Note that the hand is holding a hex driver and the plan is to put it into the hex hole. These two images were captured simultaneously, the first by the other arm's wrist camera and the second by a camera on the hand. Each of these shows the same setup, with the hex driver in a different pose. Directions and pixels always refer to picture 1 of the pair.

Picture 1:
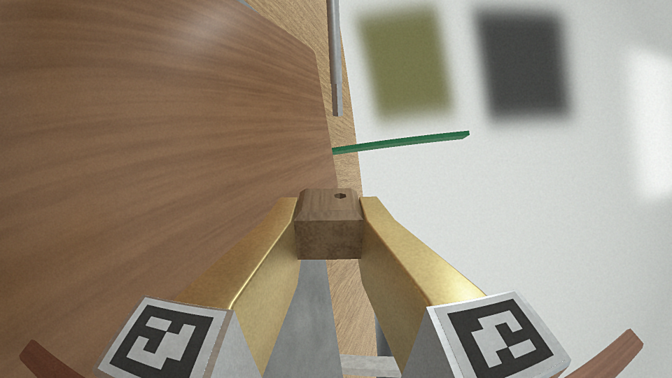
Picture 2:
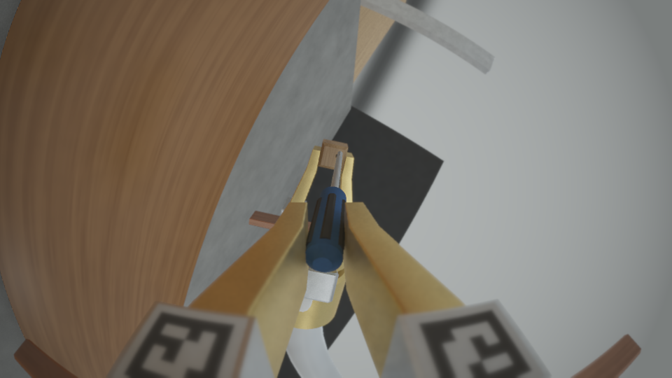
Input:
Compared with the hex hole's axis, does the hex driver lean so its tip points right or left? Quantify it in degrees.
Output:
3 deg right
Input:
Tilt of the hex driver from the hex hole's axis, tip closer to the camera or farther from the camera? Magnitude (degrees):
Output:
5 deg farther
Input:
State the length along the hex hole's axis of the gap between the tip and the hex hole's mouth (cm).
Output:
2.3

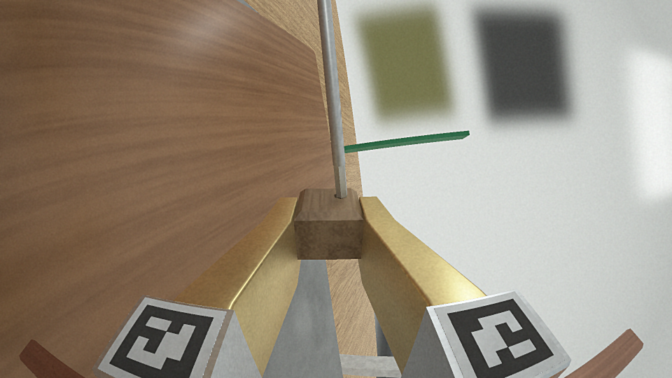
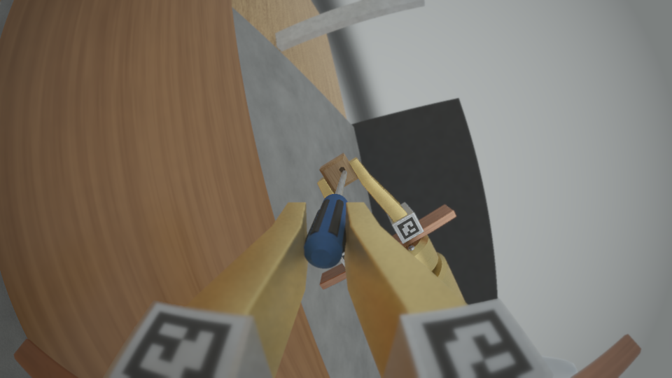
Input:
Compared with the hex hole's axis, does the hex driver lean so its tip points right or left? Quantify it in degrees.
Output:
5 deg right
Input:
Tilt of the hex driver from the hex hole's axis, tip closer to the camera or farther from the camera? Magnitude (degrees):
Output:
1 deg farther
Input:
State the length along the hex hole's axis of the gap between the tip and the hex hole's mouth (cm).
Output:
0.1

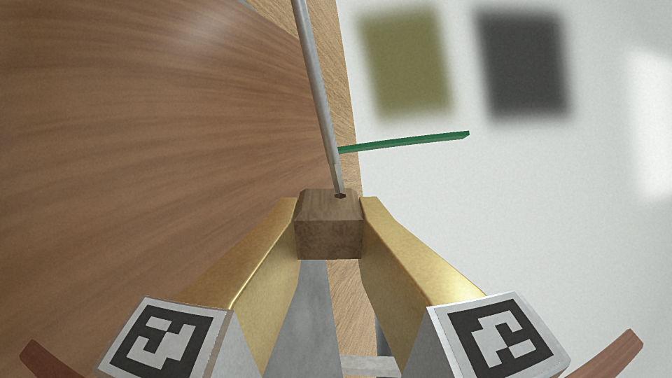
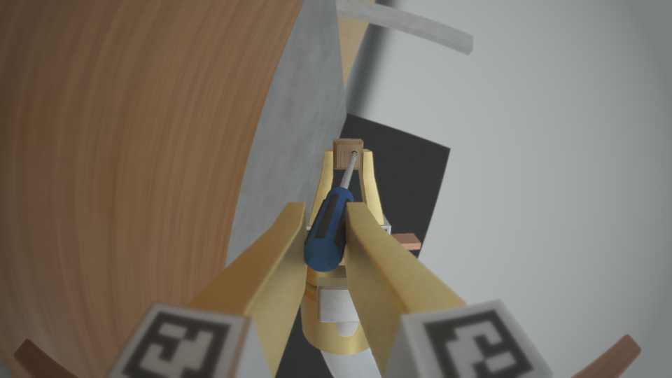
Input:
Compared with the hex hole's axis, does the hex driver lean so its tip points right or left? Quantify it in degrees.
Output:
11 deg right
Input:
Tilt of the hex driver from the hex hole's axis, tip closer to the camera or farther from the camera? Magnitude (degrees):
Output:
8 deg farther
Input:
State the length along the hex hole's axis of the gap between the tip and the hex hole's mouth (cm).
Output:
0.2
